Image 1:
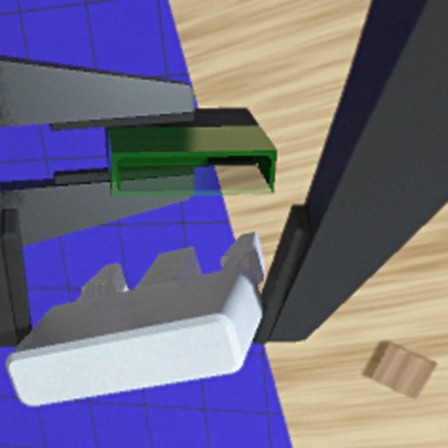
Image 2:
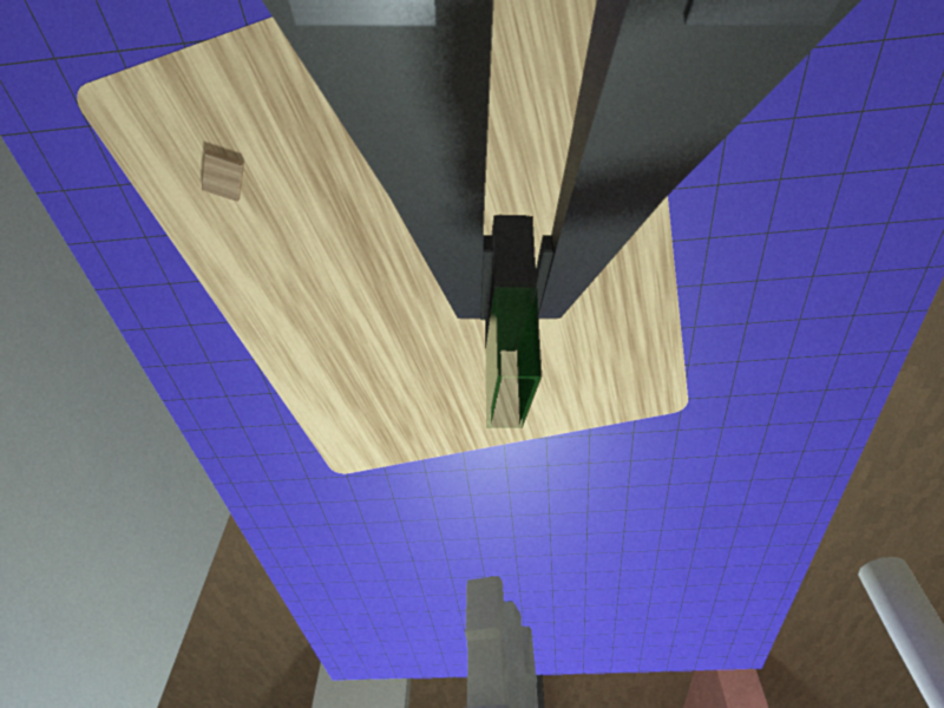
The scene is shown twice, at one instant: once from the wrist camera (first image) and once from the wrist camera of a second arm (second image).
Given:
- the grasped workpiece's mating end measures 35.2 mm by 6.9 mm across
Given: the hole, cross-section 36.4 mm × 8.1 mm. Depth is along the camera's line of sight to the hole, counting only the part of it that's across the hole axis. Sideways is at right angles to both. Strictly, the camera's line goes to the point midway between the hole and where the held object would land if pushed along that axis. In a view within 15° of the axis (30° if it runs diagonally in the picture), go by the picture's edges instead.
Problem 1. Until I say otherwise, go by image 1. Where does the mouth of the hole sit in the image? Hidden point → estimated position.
[193, 173]
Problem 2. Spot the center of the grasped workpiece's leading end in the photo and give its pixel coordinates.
[182, 265]
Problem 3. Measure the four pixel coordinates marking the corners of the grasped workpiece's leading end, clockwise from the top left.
[103, 265], [256, 231], [265, 265], [113, 297]
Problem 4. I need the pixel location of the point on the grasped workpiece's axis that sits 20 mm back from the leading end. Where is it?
[156, 304]
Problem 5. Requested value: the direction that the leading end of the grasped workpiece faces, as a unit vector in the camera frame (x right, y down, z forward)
[0.31, -0.49, 0.81]
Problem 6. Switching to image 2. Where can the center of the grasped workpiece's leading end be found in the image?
[501, 607]
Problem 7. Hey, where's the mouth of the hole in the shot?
[511, 405]
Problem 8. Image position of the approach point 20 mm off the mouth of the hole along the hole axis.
[513, 481]
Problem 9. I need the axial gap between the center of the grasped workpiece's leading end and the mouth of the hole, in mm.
49.1
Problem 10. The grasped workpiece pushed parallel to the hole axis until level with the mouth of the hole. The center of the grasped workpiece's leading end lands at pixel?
[496, 394]
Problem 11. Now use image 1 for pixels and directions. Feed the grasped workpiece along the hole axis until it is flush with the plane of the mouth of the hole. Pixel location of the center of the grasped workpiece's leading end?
[162, 192]
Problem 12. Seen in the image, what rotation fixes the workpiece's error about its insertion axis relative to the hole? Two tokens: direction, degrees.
clockwise 18
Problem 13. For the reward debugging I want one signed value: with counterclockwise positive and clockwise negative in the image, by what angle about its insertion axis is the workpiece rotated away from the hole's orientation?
18°
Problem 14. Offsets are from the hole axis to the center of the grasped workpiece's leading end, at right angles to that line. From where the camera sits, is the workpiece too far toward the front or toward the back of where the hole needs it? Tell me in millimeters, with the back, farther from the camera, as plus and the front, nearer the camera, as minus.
+1.6 mm
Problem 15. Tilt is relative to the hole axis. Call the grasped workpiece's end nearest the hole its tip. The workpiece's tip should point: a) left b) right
a
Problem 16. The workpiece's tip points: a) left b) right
b
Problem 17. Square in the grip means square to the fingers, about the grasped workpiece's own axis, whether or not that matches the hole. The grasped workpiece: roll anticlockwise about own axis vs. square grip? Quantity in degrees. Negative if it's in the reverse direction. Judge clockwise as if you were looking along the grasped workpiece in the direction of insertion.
18
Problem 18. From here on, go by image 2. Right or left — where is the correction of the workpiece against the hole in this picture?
Right
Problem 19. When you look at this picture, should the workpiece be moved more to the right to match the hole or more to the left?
right
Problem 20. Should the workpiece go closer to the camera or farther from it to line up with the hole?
Farther
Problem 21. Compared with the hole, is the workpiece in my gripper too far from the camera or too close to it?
It's too close to the camera.
